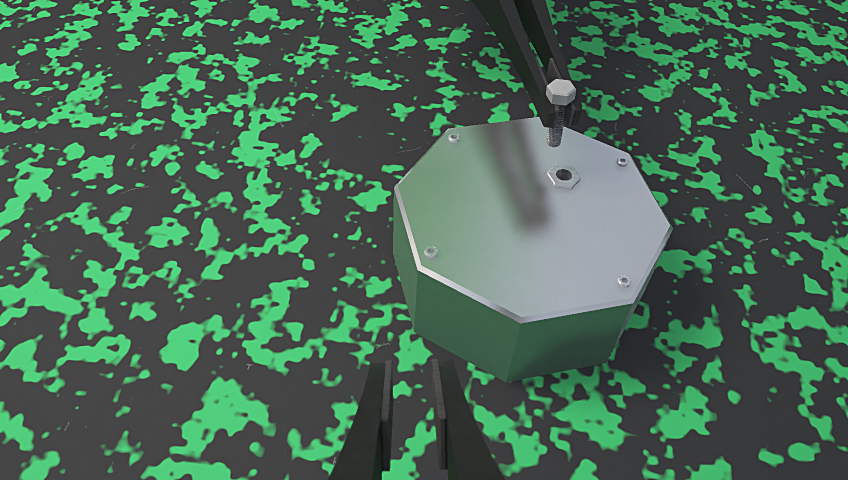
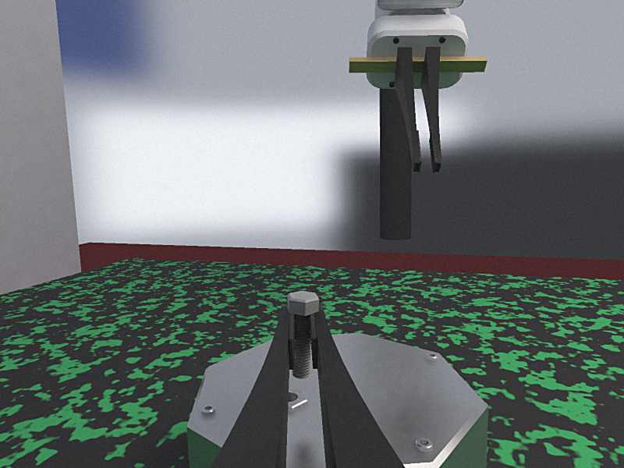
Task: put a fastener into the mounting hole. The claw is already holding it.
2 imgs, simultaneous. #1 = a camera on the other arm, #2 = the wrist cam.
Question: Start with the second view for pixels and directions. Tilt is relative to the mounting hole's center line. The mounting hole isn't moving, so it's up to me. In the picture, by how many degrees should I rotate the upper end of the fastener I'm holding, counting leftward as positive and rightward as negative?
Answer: 3°
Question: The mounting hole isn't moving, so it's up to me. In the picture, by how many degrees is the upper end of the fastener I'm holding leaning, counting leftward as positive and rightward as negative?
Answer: -3°
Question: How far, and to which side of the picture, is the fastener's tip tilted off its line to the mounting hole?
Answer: 3° to the left
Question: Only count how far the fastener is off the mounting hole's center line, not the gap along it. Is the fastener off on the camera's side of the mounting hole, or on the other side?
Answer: the camera's side
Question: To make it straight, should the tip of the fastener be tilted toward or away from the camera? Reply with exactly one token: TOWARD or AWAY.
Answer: TOWARD
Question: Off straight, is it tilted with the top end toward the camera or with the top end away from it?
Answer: Top toward
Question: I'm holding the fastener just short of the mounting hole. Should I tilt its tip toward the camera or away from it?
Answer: Toward the camera.
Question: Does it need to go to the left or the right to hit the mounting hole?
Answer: left
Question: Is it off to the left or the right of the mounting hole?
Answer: right
